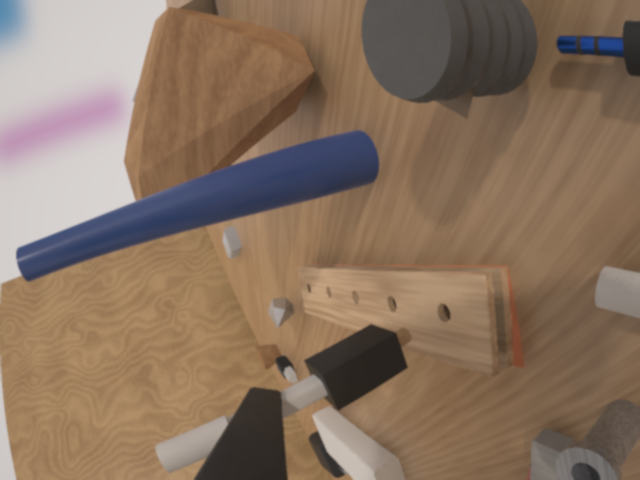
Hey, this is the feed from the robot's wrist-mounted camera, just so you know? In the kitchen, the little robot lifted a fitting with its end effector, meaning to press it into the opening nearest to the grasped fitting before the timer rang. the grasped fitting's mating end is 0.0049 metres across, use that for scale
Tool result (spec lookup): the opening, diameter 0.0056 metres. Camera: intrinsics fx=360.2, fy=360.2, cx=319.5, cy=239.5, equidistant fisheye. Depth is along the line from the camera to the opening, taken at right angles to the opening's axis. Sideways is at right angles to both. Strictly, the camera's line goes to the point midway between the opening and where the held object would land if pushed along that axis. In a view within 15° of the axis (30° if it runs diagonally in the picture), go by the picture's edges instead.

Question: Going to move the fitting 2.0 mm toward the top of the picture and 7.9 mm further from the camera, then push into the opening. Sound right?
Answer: Not yet. That move goes the wrong way. Swing the fitting's tail end 11 deg toward the top of the picture and 5 deg nearer to the camera, pivoting on its tip. Move the fitting 2.0 mm toward the top of the picture and 7.9 mm nearer to the camera. Then push it straight in.
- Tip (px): (406, 334)
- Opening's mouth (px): (443, 313)
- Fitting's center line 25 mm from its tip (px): (332, 377)
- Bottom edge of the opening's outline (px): (446, 322)
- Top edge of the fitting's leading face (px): (402, 327)
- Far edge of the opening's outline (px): (437, 315)
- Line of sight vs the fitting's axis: 64 deg
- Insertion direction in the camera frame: [0.91, -0.16, 0.38]
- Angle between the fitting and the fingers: 65 deg
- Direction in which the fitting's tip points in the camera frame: [0.86, -0.37, 0.36]
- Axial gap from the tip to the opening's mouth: 9.0 mm
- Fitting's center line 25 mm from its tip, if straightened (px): (328, 360)
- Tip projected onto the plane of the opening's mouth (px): (430, 325)
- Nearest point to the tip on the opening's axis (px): (418, 322)
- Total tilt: 13 deg
